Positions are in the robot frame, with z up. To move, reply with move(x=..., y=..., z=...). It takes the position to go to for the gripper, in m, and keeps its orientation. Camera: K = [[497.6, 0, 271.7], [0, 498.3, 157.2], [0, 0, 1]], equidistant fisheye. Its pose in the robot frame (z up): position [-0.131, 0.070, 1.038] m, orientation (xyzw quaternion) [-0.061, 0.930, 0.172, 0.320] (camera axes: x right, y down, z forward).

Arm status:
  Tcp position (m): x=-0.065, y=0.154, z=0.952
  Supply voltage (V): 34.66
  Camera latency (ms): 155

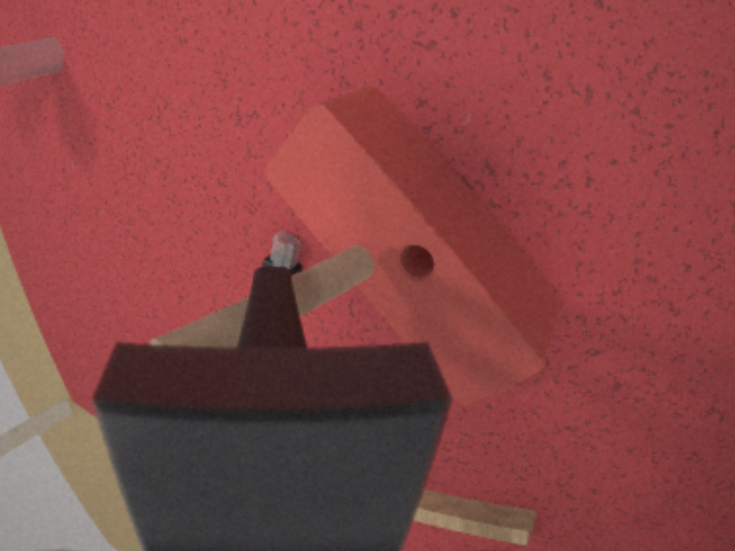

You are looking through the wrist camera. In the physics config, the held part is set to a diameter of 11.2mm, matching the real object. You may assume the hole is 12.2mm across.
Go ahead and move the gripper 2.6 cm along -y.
move(x=-0.065, y=0.128, z=0.952)
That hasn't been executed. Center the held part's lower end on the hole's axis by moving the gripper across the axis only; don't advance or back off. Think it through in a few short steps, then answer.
Now at x=-0.065, y=0.154, z=0.952
Move by x=-0.014, y=0.002, z=0.000
x: -0.065 - 0.014 = -0.079
y: 0.154 + 0.002 = 0.156
z: 0.952 + 0.000 = 0.952
So: move(x=-0.079, y=0.156, z=0.952)
